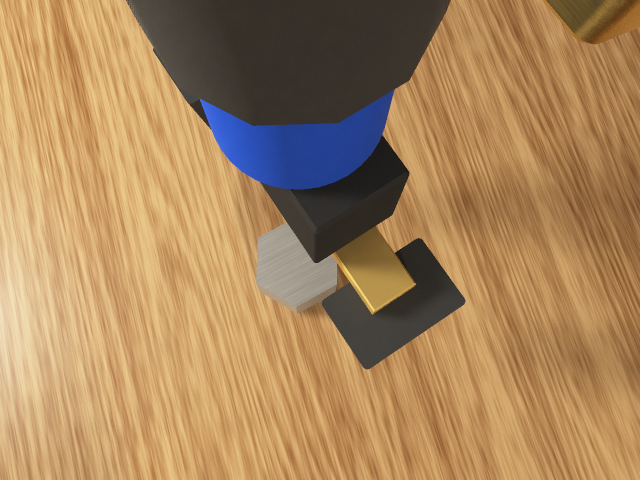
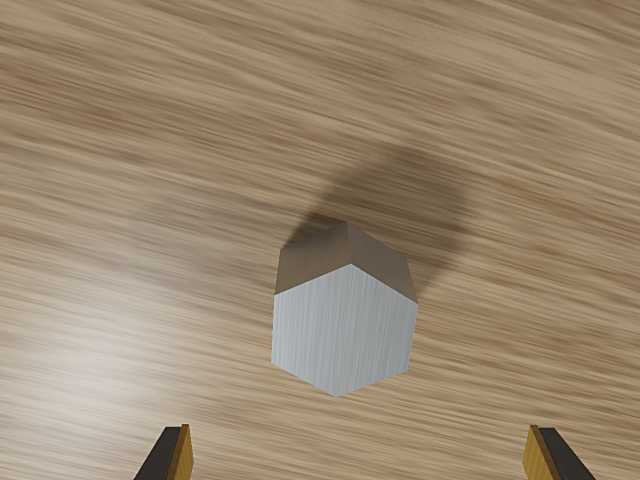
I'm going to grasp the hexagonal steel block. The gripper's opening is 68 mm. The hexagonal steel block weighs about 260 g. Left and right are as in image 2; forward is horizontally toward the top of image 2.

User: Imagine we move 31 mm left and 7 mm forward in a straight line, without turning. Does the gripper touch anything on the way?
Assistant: No
